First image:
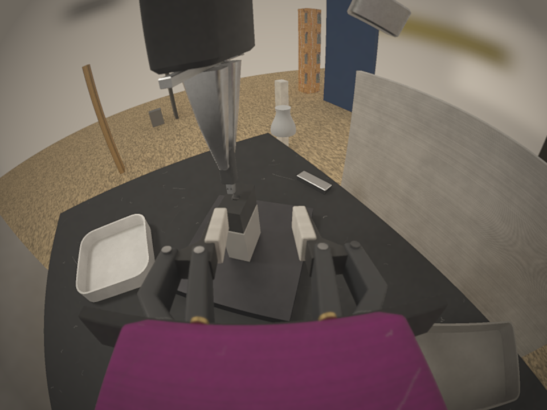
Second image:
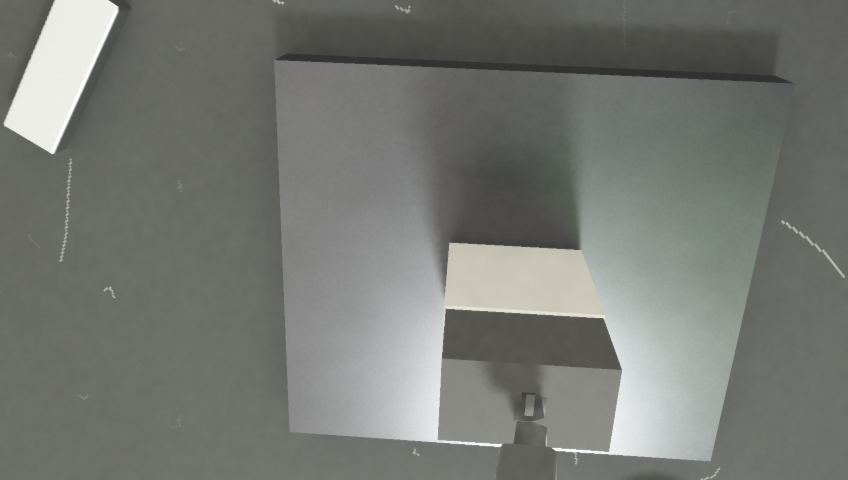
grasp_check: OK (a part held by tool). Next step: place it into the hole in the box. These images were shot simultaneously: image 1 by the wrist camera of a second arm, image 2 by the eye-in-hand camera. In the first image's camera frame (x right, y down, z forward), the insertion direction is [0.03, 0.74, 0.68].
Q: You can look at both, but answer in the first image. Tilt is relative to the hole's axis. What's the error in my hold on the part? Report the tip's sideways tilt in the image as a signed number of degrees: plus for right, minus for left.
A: -2.3°
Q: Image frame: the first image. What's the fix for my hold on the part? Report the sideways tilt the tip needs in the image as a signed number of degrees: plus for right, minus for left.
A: 2.3°
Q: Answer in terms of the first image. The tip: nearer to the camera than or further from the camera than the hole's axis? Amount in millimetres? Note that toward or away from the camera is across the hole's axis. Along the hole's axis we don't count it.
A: further, 1.4 mm
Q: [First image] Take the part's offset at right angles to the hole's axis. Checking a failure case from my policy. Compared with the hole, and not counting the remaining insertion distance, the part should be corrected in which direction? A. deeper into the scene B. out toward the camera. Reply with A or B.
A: B
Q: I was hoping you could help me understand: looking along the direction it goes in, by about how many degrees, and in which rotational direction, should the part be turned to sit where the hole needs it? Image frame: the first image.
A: 5.2° clockwise
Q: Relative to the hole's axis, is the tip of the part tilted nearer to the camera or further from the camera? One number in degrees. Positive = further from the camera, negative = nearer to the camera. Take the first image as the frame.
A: -8.1
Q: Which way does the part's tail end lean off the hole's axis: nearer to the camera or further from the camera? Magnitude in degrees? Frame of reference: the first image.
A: further, 8.1 degrees
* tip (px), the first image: (231, 192)
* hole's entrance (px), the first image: (235, 197)
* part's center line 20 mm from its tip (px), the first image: (228, 173)
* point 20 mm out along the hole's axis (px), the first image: (232, 181)
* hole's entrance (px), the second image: (530, 407)
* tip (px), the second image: (531, 434)
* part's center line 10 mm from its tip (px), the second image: (528, 461)
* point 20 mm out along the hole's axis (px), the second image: (536, 458)
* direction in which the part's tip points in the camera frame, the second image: [0.21, -0.39, 0.90]
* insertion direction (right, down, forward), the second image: [0.06, -0.37, 0.93]
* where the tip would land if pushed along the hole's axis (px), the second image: (529, 418)
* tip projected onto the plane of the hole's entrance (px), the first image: (232, 197)
